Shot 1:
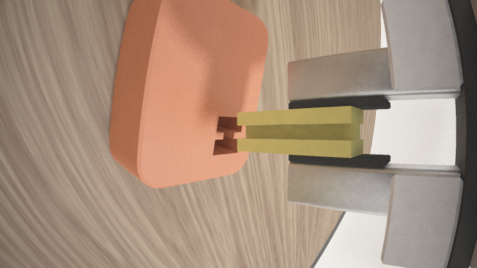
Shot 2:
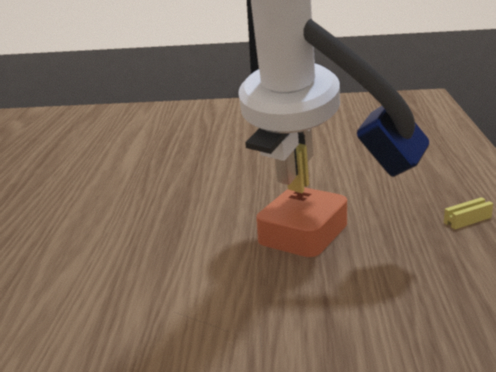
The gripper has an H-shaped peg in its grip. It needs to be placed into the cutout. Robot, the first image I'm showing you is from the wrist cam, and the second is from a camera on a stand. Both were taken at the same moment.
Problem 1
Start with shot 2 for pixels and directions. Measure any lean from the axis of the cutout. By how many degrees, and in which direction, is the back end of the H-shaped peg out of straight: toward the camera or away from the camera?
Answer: 13°, toward the camera
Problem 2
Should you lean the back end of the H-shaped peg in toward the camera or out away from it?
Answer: away
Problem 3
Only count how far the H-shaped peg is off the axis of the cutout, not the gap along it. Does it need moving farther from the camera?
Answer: Yes.
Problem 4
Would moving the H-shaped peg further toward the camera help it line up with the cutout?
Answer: No
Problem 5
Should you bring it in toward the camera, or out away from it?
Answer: Out away from it
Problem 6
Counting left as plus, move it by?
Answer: -1 mm
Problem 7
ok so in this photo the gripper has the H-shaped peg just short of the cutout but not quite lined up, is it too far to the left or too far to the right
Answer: too far to the left
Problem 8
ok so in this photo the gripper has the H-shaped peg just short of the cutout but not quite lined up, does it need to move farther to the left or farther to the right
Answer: farther to the right
